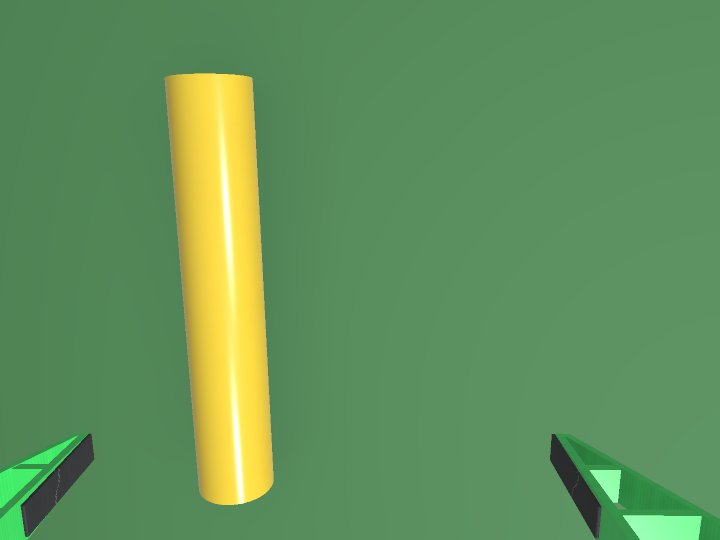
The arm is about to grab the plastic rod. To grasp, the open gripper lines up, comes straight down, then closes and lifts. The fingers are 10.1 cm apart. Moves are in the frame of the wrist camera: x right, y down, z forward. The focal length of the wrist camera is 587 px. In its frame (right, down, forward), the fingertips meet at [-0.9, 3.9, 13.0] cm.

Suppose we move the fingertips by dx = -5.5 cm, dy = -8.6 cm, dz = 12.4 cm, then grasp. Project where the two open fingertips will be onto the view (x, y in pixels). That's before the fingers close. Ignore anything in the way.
[96, 160] and [329, 159]

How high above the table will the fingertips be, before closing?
1.6 cm

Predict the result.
It's held firmly, and lifts cleanly.

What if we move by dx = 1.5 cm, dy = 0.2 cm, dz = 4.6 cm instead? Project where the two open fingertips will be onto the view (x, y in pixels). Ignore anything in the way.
[213, 407] and [552, 408]

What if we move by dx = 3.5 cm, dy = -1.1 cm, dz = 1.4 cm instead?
[263, 383] and [677, 383]

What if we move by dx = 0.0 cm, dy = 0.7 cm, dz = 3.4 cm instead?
[148, 434] and [510, 434]

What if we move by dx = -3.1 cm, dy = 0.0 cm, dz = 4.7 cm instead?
[61, 399] and [396, 399]
